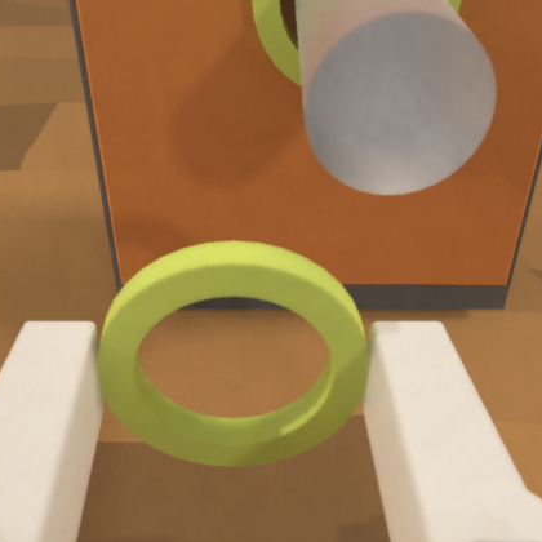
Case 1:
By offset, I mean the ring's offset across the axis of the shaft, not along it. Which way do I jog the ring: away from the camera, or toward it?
toward
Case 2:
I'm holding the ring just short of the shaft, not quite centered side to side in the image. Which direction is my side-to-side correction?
Rightward.
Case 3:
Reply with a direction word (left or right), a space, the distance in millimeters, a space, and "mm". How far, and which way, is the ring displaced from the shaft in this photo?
left 21 mm
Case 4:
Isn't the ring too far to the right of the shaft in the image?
No
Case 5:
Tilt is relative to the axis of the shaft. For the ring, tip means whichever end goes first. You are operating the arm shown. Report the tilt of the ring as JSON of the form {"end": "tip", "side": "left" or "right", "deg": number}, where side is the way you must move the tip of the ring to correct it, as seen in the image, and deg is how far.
{"end": "tip", "side": "right", "deg": 3}
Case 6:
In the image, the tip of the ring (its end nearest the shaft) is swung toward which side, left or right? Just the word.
left
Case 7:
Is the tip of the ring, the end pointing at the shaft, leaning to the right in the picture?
No
